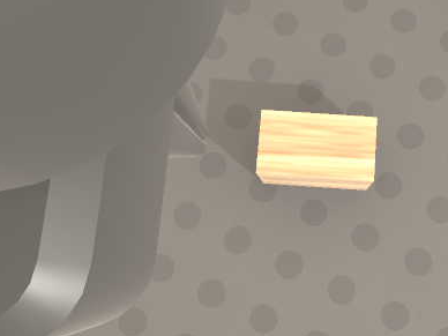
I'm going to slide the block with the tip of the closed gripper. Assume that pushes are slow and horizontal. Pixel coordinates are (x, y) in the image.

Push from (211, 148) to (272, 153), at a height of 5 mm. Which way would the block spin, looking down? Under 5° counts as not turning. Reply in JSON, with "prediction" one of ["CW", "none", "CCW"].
{"prediction": "none"}
